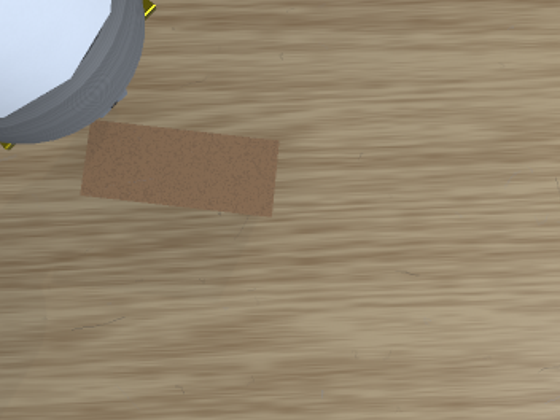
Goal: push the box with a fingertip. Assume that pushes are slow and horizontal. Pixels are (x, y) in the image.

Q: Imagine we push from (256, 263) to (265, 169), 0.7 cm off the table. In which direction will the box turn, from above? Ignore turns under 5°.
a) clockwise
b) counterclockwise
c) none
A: b

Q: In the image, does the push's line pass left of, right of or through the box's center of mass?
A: Right of it

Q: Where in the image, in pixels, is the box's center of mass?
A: (183, 170)

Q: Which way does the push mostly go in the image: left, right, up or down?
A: up
